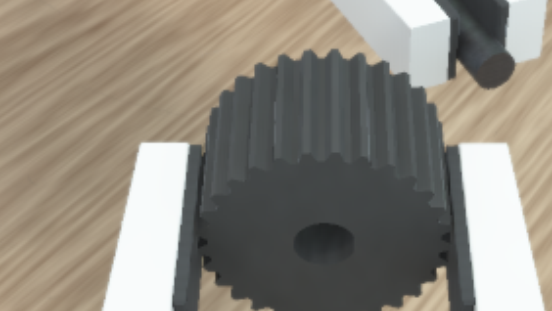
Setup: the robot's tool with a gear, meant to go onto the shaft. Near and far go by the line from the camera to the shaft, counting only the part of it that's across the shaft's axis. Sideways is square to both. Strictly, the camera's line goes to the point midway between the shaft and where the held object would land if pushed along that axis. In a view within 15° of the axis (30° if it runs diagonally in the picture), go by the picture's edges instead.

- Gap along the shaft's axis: 6.1 mm
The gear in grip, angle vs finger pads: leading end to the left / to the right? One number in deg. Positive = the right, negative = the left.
0
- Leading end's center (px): [324, 139]
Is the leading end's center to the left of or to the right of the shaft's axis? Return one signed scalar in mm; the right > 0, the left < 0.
-24.3
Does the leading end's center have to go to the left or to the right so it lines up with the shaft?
Right
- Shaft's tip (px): [495, 71]
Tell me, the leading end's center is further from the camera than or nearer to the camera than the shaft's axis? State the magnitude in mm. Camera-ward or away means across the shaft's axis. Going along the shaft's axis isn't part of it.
Nearer, 15.8 mm
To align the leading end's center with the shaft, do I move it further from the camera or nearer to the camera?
Further
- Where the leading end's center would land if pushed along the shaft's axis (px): [307, 112]
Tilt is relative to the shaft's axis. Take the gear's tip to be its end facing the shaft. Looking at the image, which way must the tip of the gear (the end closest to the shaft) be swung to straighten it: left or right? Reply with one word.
left
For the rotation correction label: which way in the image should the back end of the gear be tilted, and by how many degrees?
Right, 21°
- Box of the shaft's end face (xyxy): [476, 53, 515, 89]
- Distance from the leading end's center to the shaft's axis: 29.0 mm
